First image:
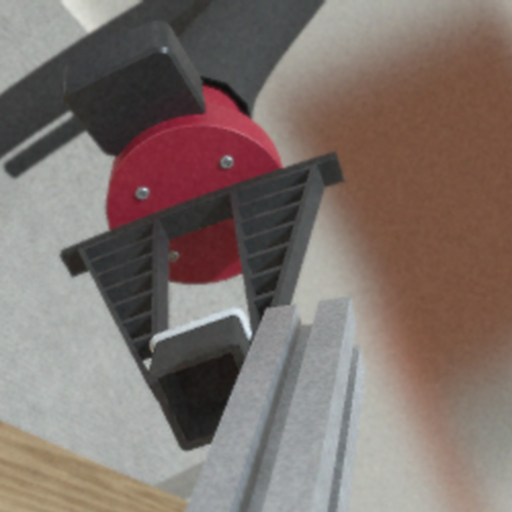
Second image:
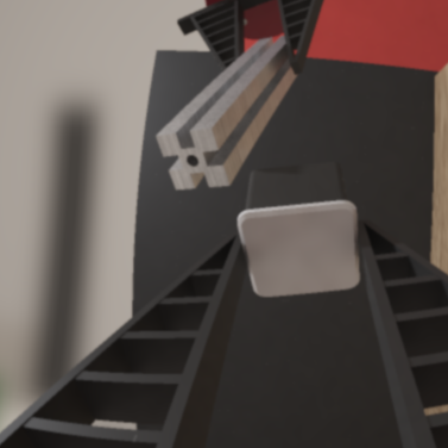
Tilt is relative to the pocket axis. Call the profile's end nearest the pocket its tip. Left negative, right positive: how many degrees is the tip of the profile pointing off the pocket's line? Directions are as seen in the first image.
11.7°

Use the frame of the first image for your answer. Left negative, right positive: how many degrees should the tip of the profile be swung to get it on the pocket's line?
-11.7°

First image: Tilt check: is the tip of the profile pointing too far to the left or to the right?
right

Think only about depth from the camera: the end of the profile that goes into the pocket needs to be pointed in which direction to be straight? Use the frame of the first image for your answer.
Away from the camera

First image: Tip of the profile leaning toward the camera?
Yes

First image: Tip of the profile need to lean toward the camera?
No

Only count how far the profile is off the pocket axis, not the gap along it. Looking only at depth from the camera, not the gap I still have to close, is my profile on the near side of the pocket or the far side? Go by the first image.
It's on the near side.

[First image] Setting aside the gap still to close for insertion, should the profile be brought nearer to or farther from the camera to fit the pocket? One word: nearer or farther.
farther

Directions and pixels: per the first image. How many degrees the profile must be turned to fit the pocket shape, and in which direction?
5.8° counterclockwise

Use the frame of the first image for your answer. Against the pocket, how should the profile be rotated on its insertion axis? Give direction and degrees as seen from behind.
Anticlockwise 5.8°

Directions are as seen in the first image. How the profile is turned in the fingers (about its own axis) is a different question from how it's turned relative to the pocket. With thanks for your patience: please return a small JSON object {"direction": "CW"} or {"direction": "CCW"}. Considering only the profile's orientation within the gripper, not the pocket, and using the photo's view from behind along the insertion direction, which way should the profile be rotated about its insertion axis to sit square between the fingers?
{"direction": "CW"}

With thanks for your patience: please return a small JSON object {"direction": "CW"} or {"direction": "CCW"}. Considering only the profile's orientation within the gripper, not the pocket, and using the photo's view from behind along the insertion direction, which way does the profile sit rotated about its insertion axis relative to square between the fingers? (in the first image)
{"direction": "CCW"}

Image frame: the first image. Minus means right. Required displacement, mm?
27.8 mm

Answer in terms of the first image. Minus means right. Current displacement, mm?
-27.8 mm
